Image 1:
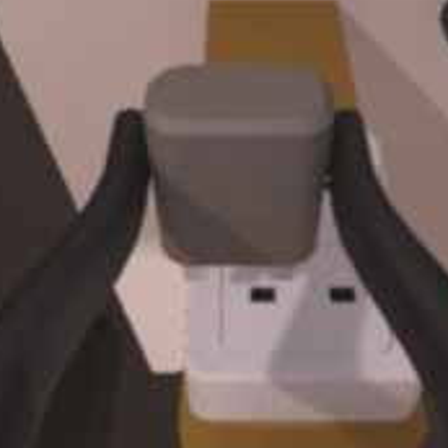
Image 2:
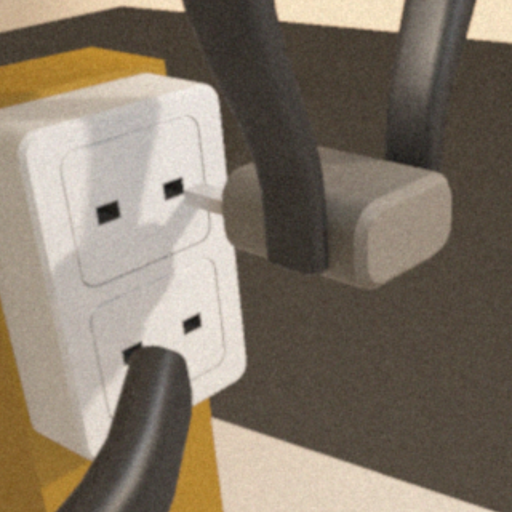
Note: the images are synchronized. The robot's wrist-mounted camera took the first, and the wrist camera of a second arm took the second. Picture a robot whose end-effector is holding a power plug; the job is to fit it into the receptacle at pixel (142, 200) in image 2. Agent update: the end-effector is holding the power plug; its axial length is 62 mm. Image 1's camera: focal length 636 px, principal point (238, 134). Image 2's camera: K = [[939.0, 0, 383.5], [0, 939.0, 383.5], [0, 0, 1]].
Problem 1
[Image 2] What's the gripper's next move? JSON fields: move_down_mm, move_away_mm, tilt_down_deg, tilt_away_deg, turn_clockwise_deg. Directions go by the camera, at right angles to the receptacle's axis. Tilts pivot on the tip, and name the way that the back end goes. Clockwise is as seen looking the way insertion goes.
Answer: {"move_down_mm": 10.4, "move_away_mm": -14.4, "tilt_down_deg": 0, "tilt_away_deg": 0, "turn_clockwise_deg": 0}

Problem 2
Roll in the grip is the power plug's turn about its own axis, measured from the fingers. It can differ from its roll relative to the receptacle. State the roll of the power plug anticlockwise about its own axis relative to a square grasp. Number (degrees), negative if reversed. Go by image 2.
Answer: 0
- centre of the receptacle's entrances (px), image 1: (302, 294)
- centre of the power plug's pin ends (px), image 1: (238, 275)
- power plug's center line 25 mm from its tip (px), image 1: (238, 214)
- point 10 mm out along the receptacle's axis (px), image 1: (305, 273)
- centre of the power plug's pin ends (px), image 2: (222, 181)
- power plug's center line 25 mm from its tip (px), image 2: (292, 200)
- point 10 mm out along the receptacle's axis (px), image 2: (167, 208)
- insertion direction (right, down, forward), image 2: [-0.80, -0.30, 0.53]
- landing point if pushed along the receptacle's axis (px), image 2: (190, 173)
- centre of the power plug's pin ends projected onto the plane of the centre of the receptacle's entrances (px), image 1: (238, 301)
